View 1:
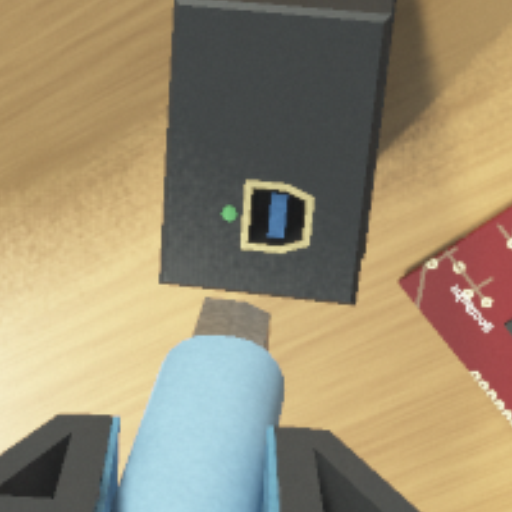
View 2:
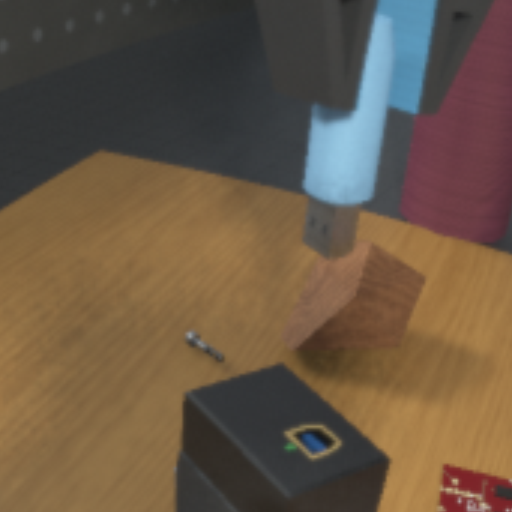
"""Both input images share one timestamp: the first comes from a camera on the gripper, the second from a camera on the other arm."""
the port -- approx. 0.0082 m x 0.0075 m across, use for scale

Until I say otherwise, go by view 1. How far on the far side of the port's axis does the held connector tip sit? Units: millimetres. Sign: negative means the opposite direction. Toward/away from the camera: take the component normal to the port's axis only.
-4
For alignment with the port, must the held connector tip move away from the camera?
Yes
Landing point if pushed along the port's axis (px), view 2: [301, 430]
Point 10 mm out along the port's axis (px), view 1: [269, 246]
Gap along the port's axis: 45 mm
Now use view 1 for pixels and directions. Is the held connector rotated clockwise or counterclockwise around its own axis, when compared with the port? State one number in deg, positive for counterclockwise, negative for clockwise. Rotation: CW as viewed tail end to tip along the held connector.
1
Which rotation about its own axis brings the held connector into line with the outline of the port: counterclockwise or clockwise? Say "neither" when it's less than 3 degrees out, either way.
neither
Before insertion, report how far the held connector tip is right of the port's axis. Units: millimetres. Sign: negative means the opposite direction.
-1
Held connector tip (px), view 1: [236, 332]
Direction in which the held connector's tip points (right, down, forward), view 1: [0.18, -0.46, 0.87]
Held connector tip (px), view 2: [329, 248]
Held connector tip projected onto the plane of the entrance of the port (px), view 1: [275, 189]
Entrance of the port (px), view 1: [277, 218]
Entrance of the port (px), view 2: [315, 439]
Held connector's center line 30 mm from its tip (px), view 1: [196, 476]
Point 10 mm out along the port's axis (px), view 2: [321, 402]
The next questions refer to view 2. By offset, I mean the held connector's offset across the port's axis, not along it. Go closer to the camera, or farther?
Closer.
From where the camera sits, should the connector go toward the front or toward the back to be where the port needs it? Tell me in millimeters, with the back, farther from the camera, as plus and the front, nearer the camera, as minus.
-3 mm
